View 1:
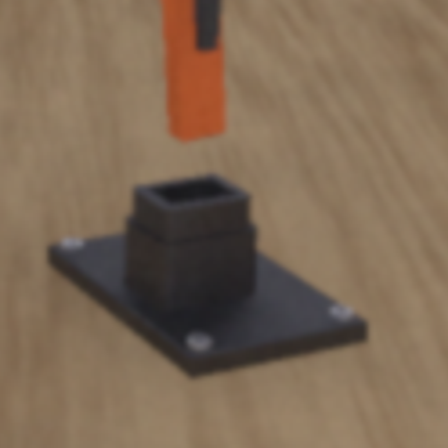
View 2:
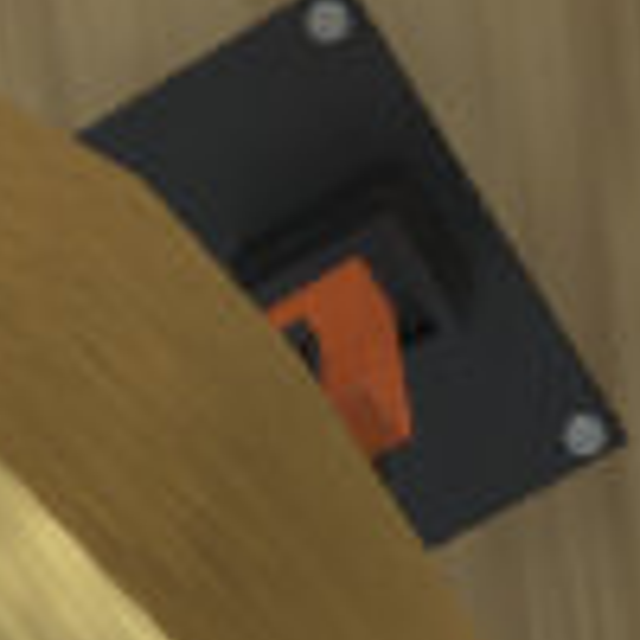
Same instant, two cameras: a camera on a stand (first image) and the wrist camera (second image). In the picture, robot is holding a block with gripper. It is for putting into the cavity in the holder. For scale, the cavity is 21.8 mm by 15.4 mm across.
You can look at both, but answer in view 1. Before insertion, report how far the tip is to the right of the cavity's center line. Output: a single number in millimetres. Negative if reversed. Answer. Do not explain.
1.0

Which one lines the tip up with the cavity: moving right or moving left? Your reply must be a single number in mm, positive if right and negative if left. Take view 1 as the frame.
-1.0

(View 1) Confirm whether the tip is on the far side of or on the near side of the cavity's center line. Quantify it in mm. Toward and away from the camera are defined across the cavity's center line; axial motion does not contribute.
8.1 mm to the near side

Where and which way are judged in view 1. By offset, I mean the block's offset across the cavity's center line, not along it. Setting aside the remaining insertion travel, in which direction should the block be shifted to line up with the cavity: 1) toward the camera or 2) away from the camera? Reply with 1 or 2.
2

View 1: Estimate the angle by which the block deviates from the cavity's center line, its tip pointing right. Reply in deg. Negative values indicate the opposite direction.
4.1

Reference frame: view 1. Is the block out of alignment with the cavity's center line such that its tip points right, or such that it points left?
Right

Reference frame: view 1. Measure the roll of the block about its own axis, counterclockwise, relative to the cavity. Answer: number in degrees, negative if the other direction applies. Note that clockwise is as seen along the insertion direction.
0.0

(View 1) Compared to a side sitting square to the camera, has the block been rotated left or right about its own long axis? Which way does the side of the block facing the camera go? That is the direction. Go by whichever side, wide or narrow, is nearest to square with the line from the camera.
Right
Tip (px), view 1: (197, 135)
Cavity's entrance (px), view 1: (192, 191)
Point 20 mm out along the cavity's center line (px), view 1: (194, 124)
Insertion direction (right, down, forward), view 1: [-0.02, 0.97, 0.24]
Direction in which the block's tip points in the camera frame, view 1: [0.05, 0.97, 0.24]
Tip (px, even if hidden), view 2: (327, 308)
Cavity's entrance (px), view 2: (345, 323)
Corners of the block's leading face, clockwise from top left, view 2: (273, 314), (356, 264), (381, 303), (298, 353)
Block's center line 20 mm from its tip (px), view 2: (328, 358)
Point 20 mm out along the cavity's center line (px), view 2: (336, 371)
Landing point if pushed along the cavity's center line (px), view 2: (336, 267)
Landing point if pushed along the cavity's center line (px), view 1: (195, 201)

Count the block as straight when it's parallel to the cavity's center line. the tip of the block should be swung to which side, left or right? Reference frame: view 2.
right

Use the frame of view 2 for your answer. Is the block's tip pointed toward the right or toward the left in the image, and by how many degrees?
Toward the left, 3.8°

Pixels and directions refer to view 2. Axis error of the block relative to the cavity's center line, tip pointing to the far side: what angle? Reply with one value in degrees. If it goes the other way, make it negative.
1.5
